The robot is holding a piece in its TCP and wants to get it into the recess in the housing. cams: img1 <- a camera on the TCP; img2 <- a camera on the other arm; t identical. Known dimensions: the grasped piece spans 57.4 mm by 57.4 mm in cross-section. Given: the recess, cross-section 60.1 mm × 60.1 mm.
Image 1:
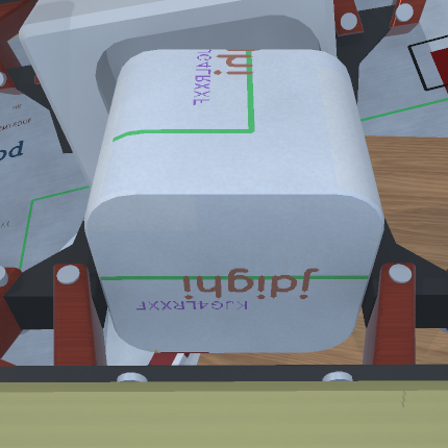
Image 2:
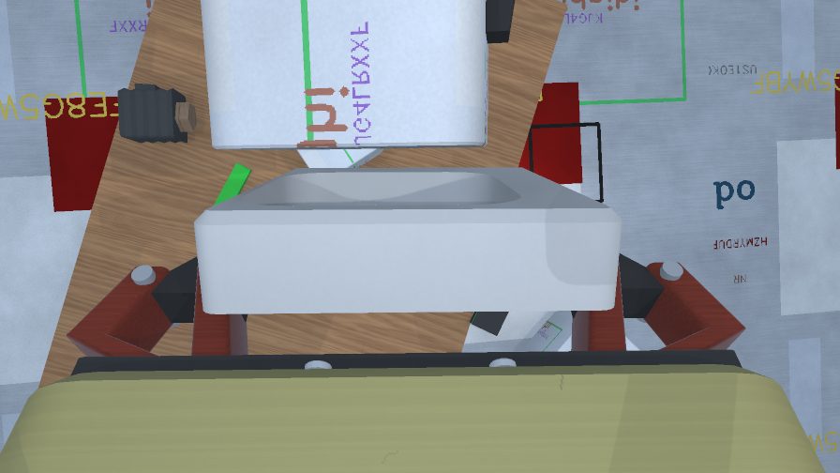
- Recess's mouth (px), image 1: [220, 127]
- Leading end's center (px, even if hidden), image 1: [234, 144]
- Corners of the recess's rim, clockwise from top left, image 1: [81, 46], [318, 6], [333, 193], [148, 216]
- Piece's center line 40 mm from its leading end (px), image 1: [234, 259]
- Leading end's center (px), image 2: [367, 147]
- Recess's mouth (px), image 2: [385, 184]
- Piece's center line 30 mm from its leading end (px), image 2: [363, 18]
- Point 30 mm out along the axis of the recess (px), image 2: [383, 58]
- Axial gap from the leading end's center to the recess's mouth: 9 mm
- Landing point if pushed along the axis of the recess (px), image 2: [368, 185]
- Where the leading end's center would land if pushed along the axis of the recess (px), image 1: [234, 124]

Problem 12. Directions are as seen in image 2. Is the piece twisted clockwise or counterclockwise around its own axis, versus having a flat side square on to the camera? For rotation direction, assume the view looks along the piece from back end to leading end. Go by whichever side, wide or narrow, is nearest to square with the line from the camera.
Clockwise

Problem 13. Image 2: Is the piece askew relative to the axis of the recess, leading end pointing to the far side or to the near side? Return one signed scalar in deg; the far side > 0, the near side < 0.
-4

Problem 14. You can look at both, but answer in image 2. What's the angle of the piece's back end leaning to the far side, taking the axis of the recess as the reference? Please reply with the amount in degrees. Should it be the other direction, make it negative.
4

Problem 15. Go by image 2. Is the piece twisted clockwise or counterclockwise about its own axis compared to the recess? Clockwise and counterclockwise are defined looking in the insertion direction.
Clockwise

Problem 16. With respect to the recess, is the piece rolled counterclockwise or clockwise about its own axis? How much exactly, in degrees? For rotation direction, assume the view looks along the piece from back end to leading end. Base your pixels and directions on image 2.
Clockwise, 10°

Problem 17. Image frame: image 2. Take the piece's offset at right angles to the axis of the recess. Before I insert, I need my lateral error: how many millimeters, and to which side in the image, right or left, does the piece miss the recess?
4 mm, left

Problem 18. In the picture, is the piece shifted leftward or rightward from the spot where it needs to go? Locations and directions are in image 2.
It's shifted leftward.
